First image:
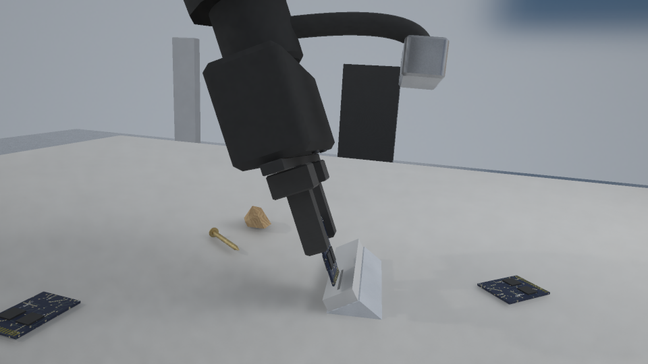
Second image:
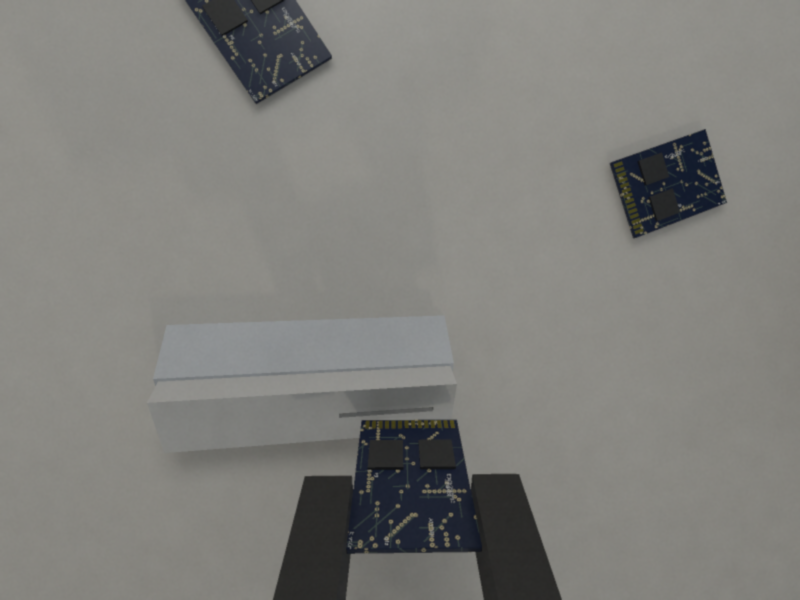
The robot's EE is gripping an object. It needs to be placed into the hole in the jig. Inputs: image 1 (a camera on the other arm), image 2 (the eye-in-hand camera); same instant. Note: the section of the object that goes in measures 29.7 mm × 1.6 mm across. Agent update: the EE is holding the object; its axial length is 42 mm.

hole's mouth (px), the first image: (340, 279)
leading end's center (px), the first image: (336, 279)
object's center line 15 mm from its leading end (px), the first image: (329, 257)
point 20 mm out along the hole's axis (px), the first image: (327, 253)
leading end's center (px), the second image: (409, 421)
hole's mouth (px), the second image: (387, 412)
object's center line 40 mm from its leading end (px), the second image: (413, 542)
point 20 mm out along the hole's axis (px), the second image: (395, 466)
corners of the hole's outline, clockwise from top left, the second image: (338, 413), (433, 406), (433, 411), (339, 417)
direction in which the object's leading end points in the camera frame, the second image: [-0.01, -0.40, 0.92]
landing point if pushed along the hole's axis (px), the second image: (407, 412)
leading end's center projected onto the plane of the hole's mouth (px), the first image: (338, 284)
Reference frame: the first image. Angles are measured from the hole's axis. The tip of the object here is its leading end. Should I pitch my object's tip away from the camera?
Yes.
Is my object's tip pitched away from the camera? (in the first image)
No.
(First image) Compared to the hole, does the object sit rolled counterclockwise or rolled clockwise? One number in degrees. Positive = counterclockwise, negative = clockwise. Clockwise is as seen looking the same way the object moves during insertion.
2.6
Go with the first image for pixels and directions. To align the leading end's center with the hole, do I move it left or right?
right
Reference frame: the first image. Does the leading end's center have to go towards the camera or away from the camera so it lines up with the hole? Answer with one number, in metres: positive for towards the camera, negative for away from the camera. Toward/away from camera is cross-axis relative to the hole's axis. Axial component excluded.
-0.006
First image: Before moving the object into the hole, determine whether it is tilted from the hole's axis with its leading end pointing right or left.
left
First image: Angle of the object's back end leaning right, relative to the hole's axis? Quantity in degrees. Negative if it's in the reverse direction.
8.7
